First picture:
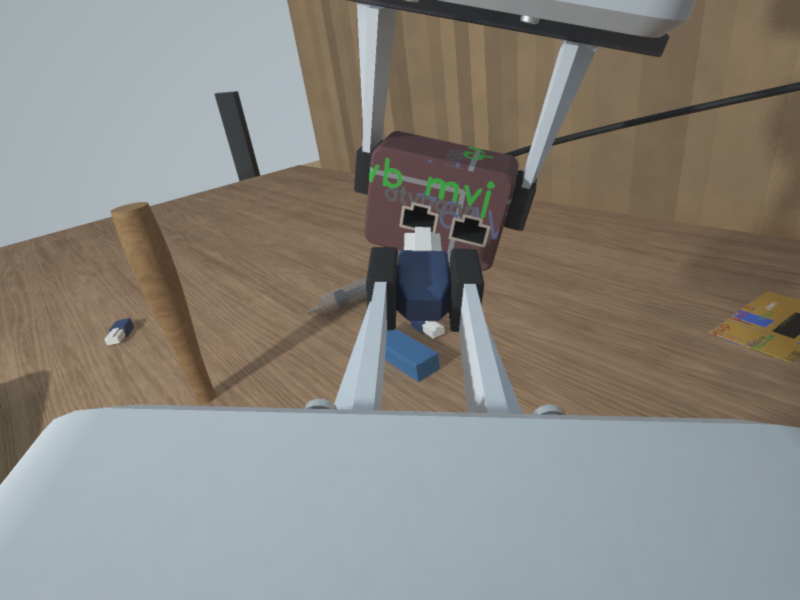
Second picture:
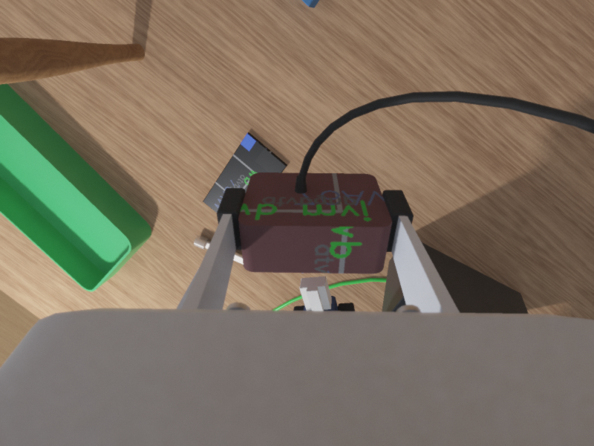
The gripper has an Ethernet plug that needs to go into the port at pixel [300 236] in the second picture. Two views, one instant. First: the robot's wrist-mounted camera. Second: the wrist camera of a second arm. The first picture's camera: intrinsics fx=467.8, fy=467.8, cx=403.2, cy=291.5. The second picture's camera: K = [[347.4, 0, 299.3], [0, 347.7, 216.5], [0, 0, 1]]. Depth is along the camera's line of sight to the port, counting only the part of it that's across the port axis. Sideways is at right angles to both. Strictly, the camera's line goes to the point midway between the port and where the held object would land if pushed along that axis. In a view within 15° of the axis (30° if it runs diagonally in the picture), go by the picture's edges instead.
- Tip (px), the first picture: (422, 241)
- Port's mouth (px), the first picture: (418, 220)
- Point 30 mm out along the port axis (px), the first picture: (398, 258)
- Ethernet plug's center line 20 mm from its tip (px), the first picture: (422, 274)
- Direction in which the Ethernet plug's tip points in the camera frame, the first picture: [0.02, -0.58, 0.81]
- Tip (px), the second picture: (312, 281)
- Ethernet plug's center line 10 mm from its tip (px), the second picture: (317, 297)
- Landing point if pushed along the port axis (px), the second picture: (314, 242)
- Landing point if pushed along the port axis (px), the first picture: (435, 214)
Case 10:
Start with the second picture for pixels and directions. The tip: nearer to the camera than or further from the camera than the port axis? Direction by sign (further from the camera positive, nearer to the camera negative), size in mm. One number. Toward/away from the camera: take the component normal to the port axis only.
-4
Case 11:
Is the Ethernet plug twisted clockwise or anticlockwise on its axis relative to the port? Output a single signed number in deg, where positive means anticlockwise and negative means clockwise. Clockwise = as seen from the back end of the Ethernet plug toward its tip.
7
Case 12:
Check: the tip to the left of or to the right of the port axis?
Right
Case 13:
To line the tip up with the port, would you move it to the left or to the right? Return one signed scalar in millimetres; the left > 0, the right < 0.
6
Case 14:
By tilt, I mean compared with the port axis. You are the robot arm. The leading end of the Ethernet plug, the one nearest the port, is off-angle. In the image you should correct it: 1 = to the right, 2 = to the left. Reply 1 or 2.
1
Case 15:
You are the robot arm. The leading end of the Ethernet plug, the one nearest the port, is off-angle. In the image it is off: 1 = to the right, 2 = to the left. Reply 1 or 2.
2
